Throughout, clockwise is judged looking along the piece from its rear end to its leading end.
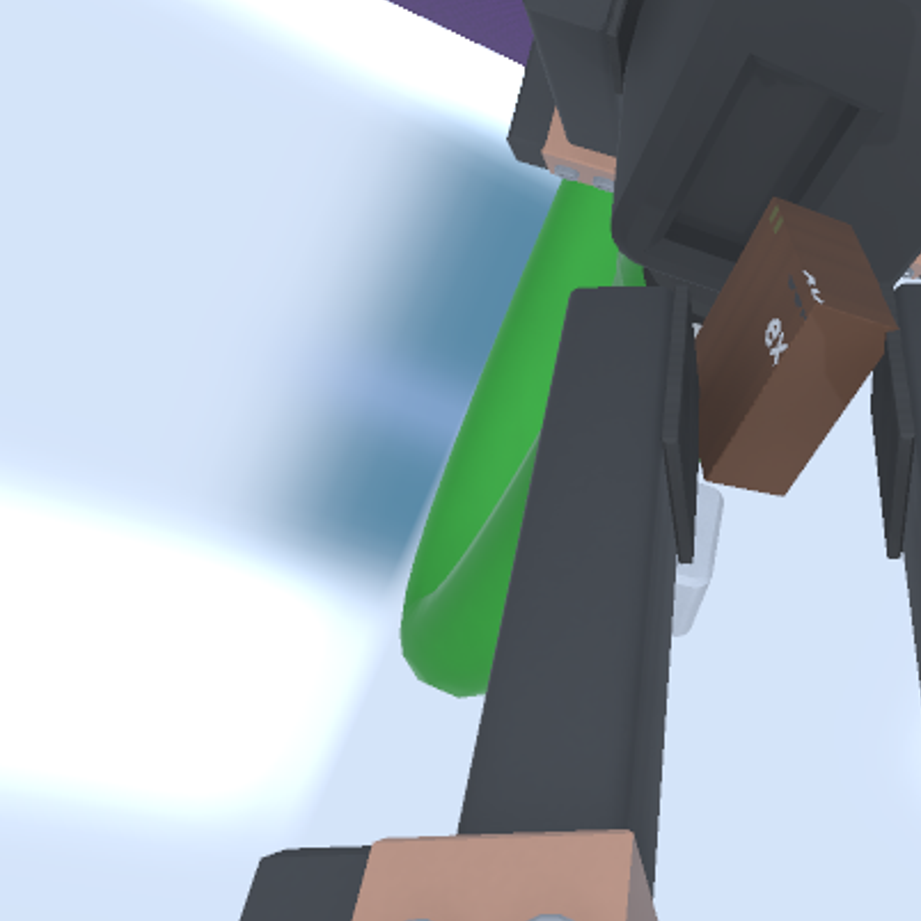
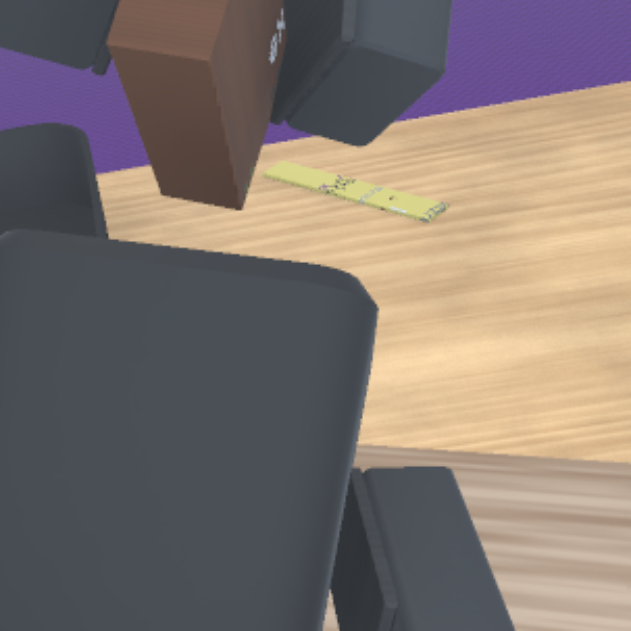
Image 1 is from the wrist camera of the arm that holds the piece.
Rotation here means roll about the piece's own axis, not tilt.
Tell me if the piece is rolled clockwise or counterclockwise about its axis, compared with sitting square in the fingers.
clockwise
